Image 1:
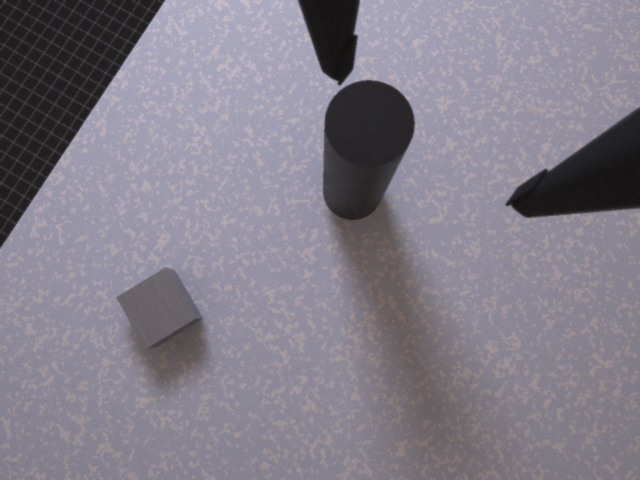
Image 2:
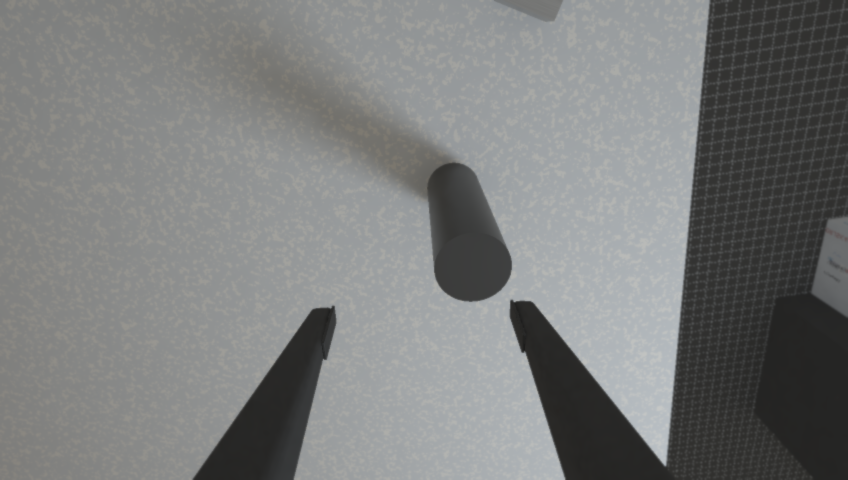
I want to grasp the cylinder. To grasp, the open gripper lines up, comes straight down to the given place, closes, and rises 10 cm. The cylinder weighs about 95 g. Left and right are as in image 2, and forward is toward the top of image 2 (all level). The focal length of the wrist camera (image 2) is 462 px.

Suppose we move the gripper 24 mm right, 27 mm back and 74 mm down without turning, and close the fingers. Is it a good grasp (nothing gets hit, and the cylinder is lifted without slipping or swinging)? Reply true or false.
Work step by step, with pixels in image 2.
Open fingertips: (408, 276) and (524, 273)
Their height above the table: 84 mm
Way in: clear.
The fingers overlap it by 29 mm from their tips.
They meet a corner or a slope.
That's too steep for friction to hold.
Answer: false

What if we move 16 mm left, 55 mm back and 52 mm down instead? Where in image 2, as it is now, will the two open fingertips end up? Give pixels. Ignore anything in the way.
(328, 348) and (449, 344)

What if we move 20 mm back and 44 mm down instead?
(354, 296) and (487, 292)

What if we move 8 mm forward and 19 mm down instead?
(341, 267) and (501, 261)

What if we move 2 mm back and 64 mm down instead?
(356, 241) and (483, 237)

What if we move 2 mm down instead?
(336, 311) and (508, 305)

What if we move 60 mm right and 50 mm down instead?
(487, 248) and (621, 244)

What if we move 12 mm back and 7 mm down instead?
(341, 329) and (503, 323)

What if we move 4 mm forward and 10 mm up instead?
(330, 319) and (516, 313)
